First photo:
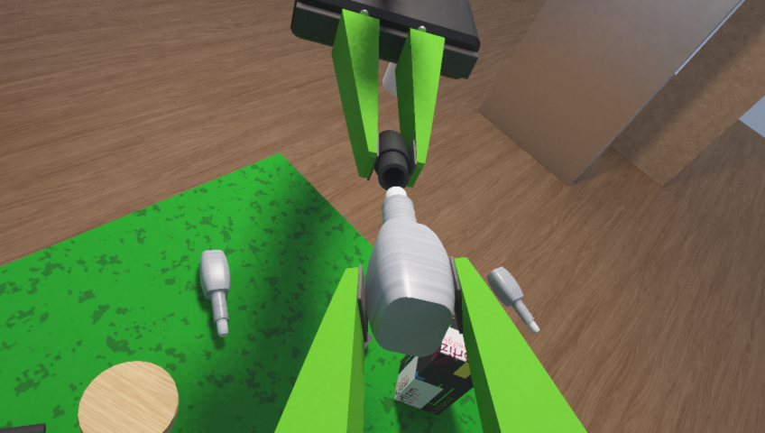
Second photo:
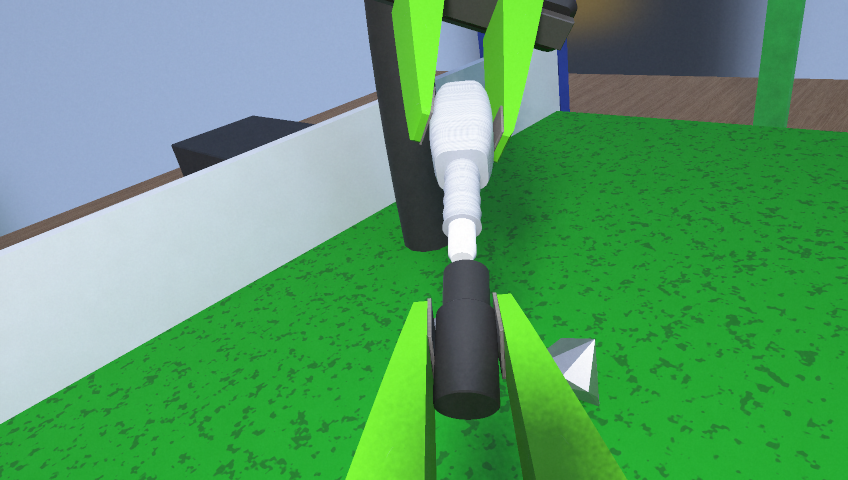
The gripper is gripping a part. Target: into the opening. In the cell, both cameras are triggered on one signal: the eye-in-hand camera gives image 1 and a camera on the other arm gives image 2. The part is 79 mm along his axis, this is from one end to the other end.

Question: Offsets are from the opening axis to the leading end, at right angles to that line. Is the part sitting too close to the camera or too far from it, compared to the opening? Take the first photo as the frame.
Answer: Too far
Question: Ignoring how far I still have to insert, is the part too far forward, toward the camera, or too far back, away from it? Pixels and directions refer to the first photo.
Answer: It's too far back.
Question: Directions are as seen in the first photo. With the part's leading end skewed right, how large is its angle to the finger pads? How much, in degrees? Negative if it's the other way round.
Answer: -1
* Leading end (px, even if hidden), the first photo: (395, 194)
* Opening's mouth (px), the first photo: (393, 177)
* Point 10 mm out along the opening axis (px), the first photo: (394, 188)
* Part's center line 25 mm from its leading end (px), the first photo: (399, 225)
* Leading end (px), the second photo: (462, 259)
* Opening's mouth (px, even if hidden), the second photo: (466, 273)
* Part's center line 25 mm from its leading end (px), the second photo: (462, 199)
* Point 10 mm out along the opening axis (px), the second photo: (466, 246)
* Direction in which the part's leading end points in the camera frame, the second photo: [-0.05, 0.75, -0.66]
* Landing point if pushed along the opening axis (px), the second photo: (461, 281)
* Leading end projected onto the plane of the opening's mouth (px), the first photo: (394, 185)
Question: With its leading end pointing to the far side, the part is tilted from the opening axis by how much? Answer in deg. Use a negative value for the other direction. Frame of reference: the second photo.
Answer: 0
